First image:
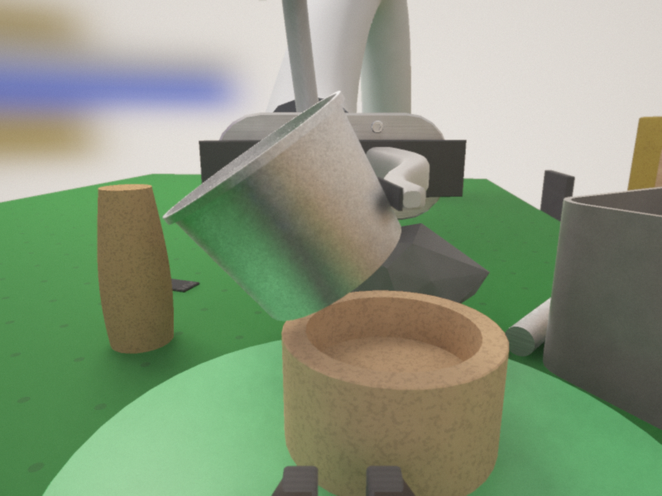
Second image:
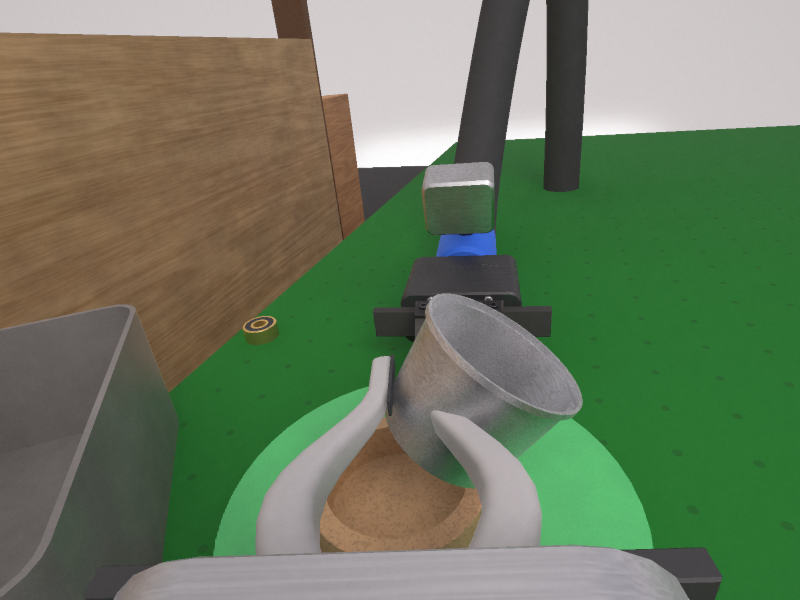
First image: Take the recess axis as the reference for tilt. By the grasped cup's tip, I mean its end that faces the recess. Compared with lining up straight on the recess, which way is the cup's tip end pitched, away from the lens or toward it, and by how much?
Away from the lens, 10°

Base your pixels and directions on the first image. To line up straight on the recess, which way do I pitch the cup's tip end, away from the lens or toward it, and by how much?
Toward the lens, 10°

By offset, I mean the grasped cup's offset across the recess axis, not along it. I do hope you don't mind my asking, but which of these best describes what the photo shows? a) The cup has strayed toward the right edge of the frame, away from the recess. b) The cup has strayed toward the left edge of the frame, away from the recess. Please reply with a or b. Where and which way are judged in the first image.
b

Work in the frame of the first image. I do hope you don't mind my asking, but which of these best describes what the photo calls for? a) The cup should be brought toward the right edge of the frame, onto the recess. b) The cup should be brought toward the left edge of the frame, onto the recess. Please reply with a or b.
a

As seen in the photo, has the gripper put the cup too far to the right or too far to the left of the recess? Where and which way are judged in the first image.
It has put it too far to the left.

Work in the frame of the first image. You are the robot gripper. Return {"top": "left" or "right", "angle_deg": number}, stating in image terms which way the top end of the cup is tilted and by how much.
{"top": "left", "angle_deg": 33}

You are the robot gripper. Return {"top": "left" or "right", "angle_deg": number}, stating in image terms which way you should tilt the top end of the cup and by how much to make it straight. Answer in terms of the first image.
{"top": "right", "angle_deg": 33}

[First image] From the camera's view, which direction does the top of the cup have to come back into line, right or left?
Right

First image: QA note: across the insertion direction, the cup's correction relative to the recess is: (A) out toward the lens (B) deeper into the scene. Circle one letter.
B

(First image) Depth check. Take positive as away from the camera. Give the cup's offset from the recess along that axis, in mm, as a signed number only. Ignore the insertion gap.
-3
